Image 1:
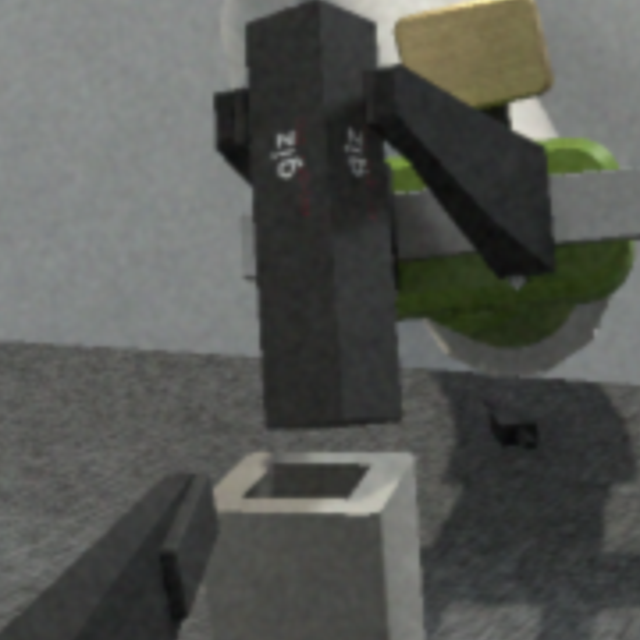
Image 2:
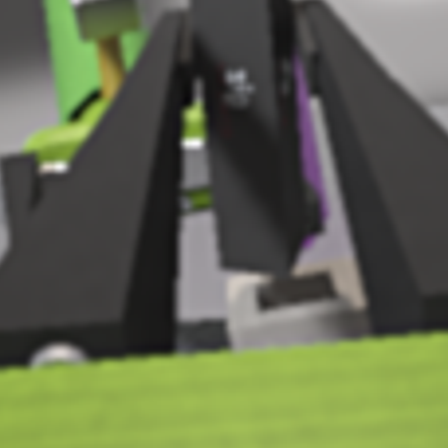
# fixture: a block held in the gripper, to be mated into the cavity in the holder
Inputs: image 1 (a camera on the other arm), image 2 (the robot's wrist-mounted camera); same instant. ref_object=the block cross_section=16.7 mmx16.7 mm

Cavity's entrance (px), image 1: (308,480)
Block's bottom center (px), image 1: (334,426)
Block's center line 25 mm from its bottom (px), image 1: (325,280)
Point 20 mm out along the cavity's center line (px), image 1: (299,368)
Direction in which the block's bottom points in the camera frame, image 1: [0.07, 1.00, -0.02]
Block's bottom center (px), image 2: (265,253)
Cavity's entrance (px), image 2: (295,290)
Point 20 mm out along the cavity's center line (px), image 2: (280,206)
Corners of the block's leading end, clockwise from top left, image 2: (243,229), (306,238), (289,280), (221,270)
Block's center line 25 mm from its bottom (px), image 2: (256,159)
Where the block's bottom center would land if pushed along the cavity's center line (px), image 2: (272,294)
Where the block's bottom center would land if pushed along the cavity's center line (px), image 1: (339,480)
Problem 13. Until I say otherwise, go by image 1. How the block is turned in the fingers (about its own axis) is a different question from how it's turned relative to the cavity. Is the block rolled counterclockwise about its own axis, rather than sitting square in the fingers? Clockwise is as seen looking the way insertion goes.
No
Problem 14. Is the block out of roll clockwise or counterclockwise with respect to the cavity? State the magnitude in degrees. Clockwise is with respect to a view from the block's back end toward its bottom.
Clockwise, 22°
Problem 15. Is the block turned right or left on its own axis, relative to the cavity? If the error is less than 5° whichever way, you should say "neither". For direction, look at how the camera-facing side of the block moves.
Left
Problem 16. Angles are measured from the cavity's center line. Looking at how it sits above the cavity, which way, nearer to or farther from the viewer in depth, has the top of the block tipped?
Away from the viewer
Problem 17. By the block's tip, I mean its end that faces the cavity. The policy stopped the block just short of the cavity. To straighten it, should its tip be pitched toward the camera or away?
Its tip should be pitched away from the camera.
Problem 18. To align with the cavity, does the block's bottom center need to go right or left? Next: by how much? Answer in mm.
Left, 5.2 mm
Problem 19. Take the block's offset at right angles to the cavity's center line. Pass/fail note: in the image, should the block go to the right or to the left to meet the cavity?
To the left
